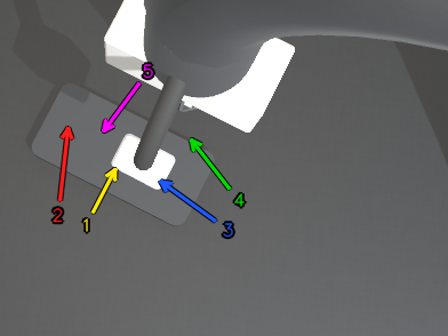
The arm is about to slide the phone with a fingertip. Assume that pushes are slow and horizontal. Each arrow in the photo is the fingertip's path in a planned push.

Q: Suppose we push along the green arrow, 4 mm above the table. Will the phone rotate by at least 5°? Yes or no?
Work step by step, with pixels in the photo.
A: The push goes from [229, 188] to [191, 140].
In the photo, it goes mostly up.
The center of mass is at [122, 154].
The push's line passes right of the center of mass.
Pushing up, right of the center of mass, turns it counterclockwise.
Answer: Yes
